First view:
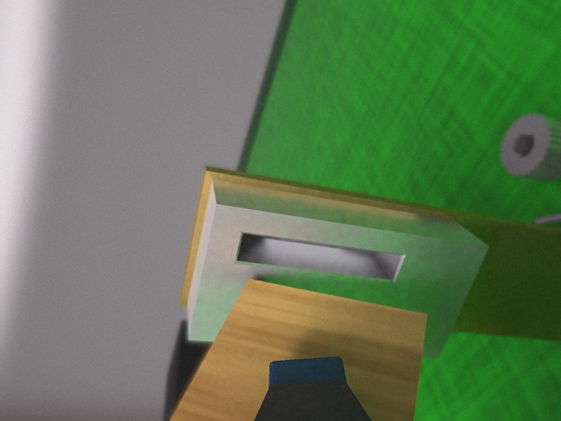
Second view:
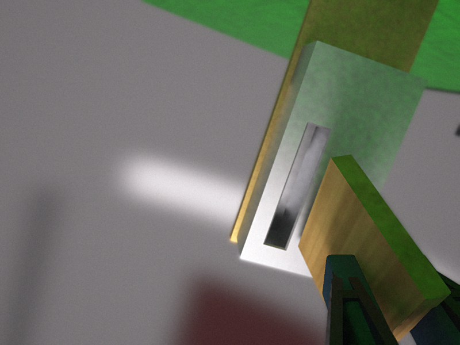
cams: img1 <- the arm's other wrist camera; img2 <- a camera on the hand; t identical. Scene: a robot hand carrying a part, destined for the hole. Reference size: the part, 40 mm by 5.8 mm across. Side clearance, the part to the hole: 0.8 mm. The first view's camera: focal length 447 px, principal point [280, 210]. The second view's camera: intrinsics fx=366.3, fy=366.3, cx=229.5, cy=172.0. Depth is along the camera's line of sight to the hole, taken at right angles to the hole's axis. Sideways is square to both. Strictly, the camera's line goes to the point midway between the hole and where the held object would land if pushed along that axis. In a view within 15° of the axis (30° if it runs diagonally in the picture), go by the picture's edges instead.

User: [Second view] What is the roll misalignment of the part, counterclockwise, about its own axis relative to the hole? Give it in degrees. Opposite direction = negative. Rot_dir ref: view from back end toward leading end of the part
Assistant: 19
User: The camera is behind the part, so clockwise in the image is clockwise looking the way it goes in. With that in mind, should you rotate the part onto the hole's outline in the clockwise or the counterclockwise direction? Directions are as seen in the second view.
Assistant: Rotate it in the clockwise direction.
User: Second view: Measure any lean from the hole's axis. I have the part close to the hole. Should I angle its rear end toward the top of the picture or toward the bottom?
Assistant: Top
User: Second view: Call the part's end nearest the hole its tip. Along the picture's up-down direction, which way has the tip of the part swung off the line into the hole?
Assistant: Upward
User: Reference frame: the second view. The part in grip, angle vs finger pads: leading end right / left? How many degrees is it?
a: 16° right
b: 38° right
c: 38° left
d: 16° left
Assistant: d
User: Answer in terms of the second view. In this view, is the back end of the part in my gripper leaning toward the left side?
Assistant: No
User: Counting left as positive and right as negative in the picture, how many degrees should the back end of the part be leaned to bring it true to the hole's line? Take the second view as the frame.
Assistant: 13°
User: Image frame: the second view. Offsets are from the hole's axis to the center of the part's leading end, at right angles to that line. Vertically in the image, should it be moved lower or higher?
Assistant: Higher
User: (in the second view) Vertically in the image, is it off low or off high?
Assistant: Low
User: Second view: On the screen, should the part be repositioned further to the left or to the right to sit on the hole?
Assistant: It should be repositioned further to the left.
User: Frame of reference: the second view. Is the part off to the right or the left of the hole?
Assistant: It's off to the right.
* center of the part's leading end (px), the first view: [332, 303]
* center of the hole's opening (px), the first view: [323, 259]
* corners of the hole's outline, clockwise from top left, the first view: [243, 234], [402, 256], [393, 281], [236, 261]
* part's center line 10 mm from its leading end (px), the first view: [320, 339]
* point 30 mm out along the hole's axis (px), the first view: [369, 338]
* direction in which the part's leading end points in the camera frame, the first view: [0.34, -0.59, 0.73]
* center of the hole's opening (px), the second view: [296, 188]
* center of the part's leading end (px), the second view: [320, 205]
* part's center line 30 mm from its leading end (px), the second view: [375, 302]
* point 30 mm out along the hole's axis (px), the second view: [325, 224]
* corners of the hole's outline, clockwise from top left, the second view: [308, 123], [330, 130], [285, 249], [264, 243]
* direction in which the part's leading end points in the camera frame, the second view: [-0.27, -0.70, 0.66]
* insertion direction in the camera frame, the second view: [-0.05, -0.24, 0.97]
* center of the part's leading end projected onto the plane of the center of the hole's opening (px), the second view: [309, 193]
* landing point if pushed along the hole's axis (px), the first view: [317, 275]
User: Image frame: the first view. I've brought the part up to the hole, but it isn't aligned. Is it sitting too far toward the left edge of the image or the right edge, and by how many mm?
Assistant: The left edge, 3 mm
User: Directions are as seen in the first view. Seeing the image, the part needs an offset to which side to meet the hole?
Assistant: The right
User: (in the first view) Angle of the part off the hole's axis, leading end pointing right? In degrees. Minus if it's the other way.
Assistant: 35
